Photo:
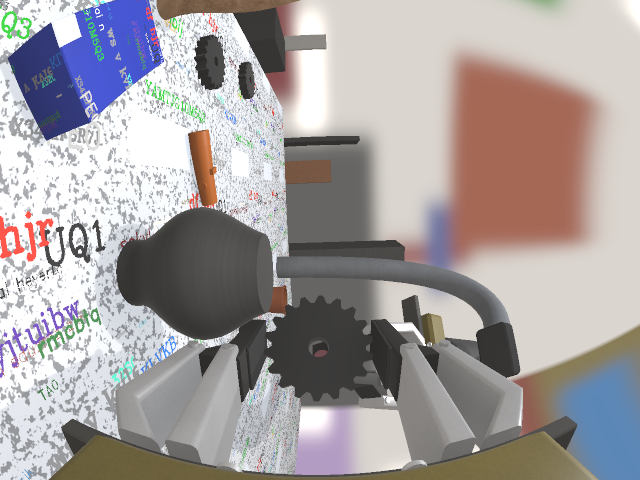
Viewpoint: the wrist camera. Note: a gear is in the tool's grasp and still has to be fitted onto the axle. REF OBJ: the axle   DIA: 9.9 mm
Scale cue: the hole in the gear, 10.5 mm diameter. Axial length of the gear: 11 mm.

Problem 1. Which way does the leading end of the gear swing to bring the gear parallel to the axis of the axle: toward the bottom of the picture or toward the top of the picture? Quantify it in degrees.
down, 3 deg
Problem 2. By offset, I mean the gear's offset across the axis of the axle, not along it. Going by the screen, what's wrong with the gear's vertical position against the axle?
It's high
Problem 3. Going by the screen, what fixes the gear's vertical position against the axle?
Bring it lower
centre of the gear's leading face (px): (318, 349)
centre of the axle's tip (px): (322, 358)
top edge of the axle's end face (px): (322, 349)
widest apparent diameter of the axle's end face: 17 px
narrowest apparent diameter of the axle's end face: 17 px
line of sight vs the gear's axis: 8 deg
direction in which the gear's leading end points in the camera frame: [-0.01, 0.51, 0.86]
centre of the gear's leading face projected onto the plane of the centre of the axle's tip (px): (318, 352)
